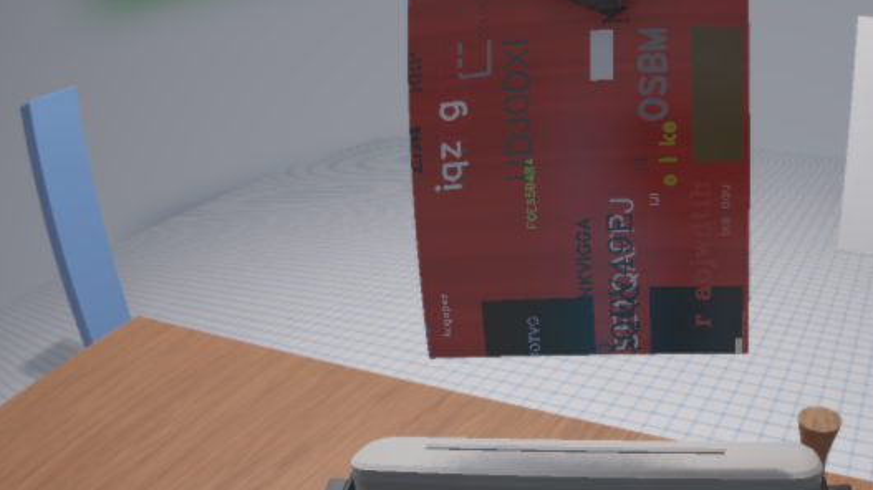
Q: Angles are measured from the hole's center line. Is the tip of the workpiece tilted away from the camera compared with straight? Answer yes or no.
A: yes
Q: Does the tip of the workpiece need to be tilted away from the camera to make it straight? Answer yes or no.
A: no
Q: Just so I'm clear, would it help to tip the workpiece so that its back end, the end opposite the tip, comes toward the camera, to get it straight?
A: No
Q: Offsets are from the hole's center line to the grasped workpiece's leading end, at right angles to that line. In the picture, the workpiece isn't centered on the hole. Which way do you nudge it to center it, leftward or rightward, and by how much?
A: Leftward, 3 mm
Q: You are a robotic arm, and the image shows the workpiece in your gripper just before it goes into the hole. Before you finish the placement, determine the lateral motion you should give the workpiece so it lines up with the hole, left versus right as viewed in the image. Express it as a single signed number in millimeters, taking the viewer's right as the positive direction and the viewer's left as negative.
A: -3 mm
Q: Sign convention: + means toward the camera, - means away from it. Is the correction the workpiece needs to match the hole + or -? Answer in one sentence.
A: The correction is -.
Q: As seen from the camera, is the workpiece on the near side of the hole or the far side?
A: near
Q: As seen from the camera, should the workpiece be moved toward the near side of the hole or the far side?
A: far
